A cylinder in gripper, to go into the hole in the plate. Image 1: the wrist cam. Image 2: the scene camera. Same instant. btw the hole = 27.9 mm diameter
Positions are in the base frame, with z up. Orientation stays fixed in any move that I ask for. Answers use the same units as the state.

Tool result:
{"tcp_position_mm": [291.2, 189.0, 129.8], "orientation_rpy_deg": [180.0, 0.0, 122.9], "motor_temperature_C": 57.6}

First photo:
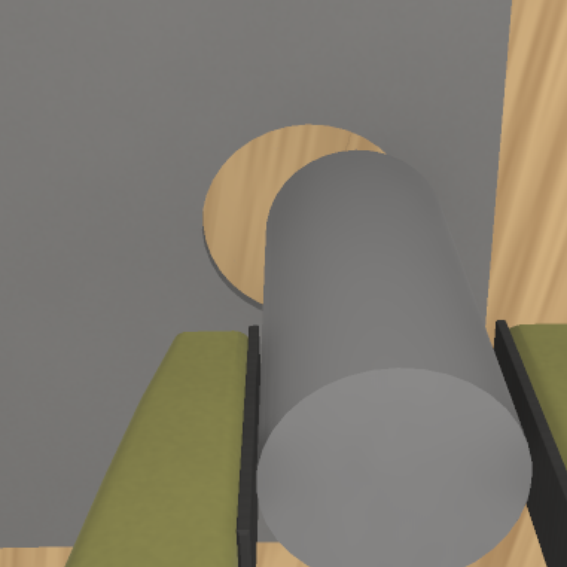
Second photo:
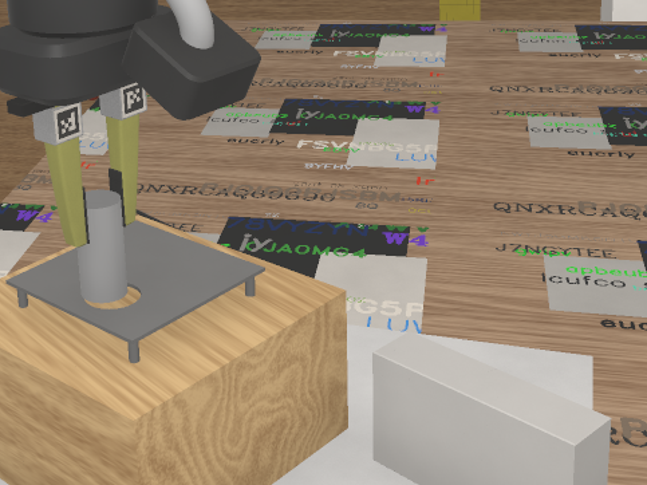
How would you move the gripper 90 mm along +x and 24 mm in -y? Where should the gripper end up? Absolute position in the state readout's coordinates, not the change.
[381.2, 165.0, 129.8]
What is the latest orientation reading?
[180.0, 0.0, 122.9]
